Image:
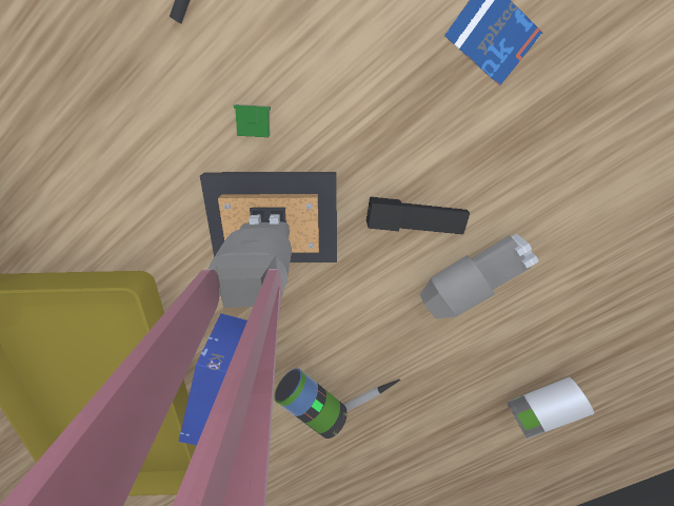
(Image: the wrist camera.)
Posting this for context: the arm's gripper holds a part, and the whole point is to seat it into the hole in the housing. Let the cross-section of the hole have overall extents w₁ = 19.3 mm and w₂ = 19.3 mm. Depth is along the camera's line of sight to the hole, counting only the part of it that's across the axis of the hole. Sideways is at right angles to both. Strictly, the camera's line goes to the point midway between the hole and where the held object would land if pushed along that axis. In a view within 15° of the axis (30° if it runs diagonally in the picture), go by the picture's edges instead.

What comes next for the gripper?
Swing the part's tail end 3° to the far side, pivoting on its tip. Then slide it straight in.
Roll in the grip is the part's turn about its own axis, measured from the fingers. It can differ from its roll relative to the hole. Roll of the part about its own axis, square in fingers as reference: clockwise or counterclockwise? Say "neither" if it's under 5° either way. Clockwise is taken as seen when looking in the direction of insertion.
neither
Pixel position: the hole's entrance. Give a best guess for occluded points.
(268, 224)
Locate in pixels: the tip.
(266, 227)
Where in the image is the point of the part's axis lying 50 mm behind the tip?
(254, 259)
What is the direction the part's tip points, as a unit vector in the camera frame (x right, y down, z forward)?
[-0.06, -0.40, 0.91]
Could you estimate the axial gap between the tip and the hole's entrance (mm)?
5.9 mm
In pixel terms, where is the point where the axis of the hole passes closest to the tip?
(267, 228)
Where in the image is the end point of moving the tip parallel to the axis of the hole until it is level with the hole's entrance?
(268, 223)
